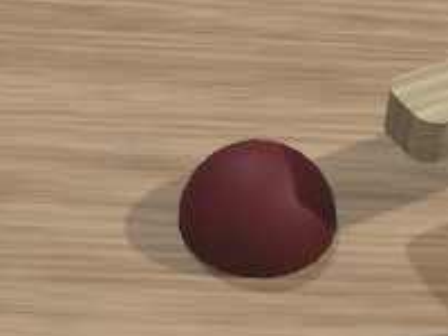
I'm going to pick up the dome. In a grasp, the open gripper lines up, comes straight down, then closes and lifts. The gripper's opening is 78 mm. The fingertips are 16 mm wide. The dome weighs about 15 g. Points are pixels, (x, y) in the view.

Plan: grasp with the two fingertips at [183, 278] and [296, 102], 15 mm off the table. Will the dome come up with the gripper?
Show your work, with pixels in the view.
Way in: clear.
The fingers overlap it by 8 mm from their tips.
They meet a corner or a slope.
That's too steep for friction to hold.
Answer: No.
